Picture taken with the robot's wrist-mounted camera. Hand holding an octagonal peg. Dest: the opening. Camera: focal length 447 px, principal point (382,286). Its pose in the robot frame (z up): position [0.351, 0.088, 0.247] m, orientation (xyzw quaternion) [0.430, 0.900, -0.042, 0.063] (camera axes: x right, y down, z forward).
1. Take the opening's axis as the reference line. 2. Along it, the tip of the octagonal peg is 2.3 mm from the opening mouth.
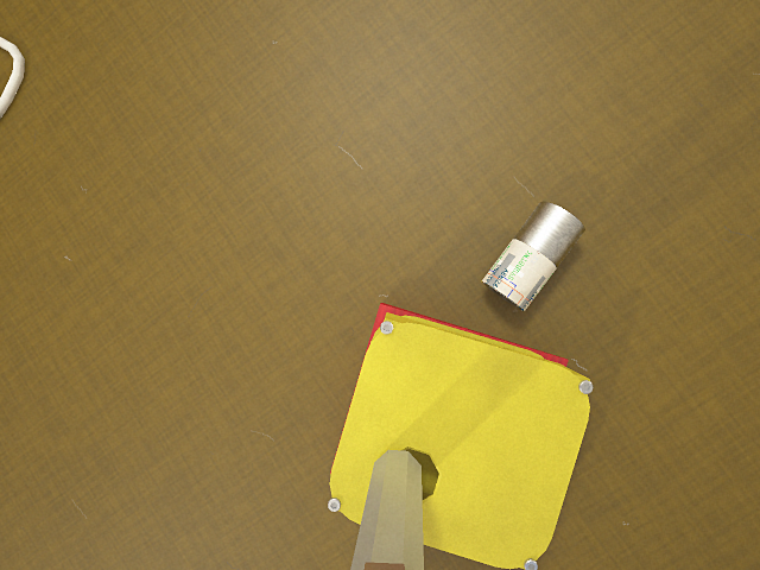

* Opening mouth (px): (411,477)
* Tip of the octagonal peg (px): (397,473)
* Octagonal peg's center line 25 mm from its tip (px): (394,503)
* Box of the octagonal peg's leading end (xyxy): [373, 449, 421, 497]
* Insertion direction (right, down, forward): [0.03, -0.01, 1.00]
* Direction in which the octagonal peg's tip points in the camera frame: [0.08, -0.03, 1.00]
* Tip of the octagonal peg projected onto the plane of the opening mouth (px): (397,471)

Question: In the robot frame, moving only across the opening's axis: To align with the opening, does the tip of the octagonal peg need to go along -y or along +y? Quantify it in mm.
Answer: 6.2 mm +y

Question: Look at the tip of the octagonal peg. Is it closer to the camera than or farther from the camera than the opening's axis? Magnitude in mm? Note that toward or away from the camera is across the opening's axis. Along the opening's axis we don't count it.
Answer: 2.8 mm closer

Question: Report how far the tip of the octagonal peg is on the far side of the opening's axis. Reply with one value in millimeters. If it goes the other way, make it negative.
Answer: -2.8

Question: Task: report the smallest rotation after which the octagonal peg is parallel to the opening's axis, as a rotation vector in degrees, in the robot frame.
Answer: [-1, -2, 0]

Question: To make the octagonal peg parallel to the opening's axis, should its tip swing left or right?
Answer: Left

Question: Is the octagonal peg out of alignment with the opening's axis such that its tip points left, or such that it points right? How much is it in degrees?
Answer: 3° right

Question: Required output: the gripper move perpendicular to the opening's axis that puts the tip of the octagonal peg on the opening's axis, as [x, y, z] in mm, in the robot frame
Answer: [-1.7, 6.2, -0.8]
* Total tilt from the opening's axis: 3°
